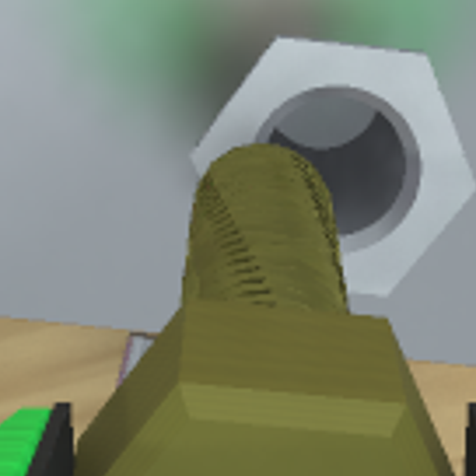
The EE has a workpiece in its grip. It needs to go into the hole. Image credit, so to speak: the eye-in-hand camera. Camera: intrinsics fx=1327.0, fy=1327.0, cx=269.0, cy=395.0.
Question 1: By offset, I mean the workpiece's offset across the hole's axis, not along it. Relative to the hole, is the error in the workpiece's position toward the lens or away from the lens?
Away from the lens
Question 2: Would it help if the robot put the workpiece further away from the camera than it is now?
No
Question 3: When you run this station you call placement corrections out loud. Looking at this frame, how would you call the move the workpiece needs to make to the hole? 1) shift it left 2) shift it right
2
